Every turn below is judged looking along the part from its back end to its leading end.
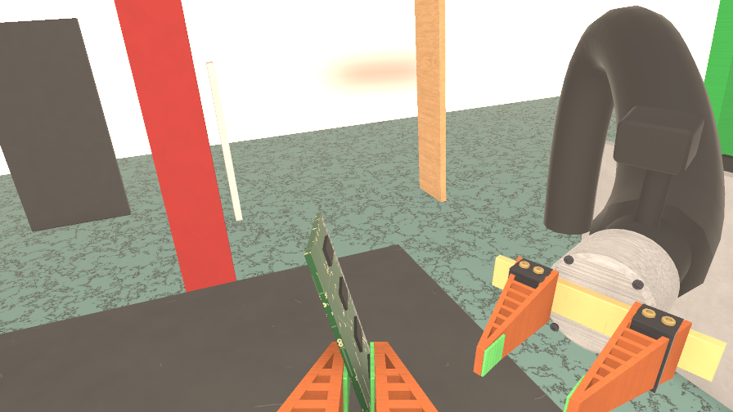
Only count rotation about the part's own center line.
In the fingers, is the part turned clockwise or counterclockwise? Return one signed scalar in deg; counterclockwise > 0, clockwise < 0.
18
